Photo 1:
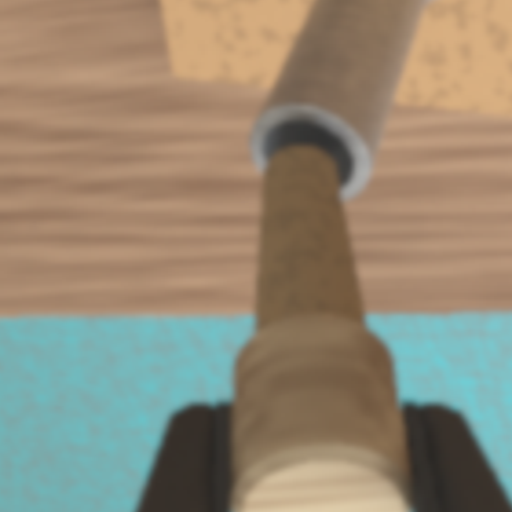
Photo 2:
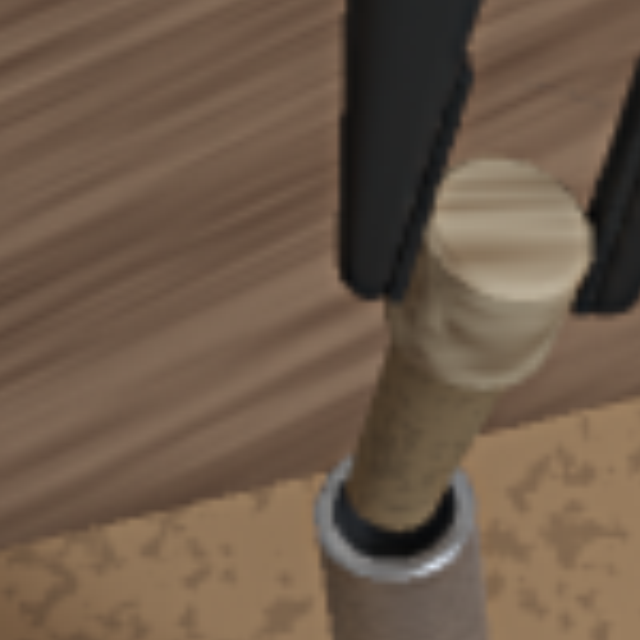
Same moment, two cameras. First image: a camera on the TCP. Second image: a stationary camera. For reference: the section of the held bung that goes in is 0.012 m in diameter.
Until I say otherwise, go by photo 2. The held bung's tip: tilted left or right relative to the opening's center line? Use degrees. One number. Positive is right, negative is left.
-19
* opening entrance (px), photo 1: (307, 157)
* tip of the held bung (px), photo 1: (300, 173)
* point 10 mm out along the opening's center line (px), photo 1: (285, 213)
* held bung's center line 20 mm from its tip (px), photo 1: (308, 301)
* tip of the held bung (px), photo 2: (391, 490)
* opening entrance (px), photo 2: (394, 507)
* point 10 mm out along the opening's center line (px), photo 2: (388, 452)
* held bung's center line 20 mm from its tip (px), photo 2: (444, 371)
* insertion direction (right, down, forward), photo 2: [0.01, 0.68, 0.73]
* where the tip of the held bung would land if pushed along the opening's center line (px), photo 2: (393, 507)
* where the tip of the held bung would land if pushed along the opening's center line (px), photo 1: (306, 157)
